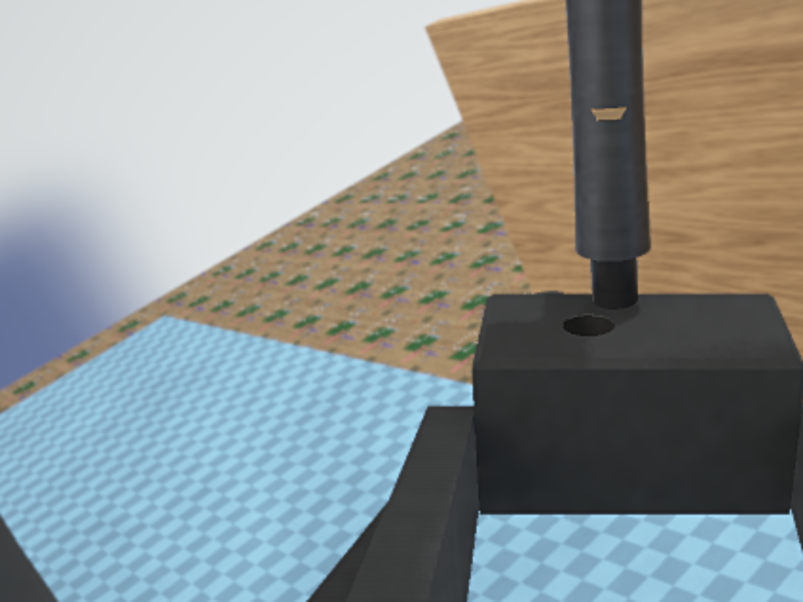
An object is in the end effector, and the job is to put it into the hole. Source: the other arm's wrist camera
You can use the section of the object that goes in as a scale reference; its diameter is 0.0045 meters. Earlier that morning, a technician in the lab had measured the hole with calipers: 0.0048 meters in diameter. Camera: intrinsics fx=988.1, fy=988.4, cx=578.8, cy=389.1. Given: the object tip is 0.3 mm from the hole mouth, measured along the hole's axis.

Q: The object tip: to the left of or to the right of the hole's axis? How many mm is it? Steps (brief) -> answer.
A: Leading end at (615, 300), hole at (588, 325)
Gap along the axis ≈ 0.3 mm
Pushed straight in, it lands at (615, 303)
Its miss has a component of 26.5 px to the right
Scale that way ≈ 10.46 px/mm
Offset = 26.5 / 10.46 = 2.5 mm
Final answer: 2.5 mm right
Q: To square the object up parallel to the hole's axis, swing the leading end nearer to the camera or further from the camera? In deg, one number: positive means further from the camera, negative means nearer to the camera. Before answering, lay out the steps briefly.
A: If it were straight, the object would be seen about 67° from end-on
It's seen about 68° from end-on
Its back end leans 68 - 67 = 1° further from the camera, so its leading end points nearer to the camera
Final answer: 1
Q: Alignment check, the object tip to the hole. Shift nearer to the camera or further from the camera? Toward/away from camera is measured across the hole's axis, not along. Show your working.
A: Leading end at (615, 300), hole at (588, 325)
Gap along the axis ≈ 0.3 mm
Pushed straight in, it lands at (615, 303)
Its miss has a component of 22.3 px further from the camera
Scale that way ≈ 4.17 px/mm
Offset = 22.3 / 4.17 = 5.3 mm
Final answer: nearer
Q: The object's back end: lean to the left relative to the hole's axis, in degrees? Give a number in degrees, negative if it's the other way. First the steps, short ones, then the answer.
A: Leading end at (615, 300)
20 mm back along its center line: (607, 91)
If it were straight, that would be at (619, 91)
The difference has a component of 11.9 px to the left
At about 11.31 px/mm, that's 11.9 / 11.31 = 1.1 mm
Its back end leans asin(1.1 / 20) = 3° that way, so its leading end points to the right
Final answer: 3
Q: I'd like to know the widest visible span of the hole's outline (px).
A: 51
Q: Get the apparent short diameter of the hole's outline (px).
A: 21
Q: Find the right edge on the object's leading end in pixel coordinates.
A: (638, 299)
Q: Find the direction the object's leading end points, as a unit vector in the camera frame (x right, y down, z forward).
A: [0.05, 0.89, 0.46]
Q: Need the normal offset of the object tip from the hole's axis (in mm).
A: 5.9
